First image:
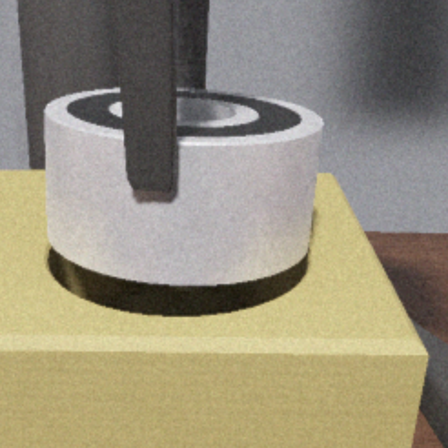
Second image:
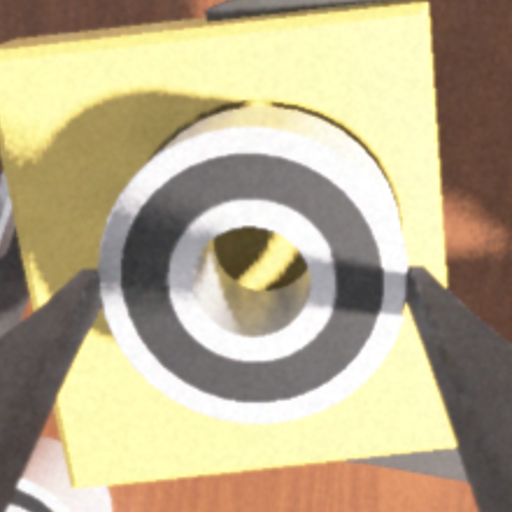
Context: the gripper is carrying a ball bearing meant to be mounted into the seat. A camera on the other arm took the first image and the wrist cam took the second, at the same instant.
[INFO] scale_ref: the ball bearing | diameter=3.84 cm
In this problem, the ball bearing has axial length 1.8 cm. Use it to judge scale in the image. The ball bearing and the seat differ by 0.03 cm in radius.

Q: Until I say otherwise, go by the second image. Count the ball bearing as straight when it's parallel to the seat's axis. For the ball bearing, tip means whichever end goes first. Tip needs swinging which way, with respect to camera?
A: Toward the camera.
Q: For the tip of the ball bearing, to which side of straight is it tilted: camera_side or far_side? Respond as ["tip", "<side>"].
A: ["tip", "far_side"]
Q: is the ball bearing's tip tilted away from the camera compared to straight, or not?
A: yes
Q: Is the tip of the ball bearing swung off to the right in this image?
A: Yes.
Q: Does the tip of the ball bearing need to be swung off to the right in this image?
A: No.
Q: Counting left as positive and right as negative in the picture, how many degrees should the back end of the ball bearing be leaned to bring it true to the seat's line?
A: -4.3°
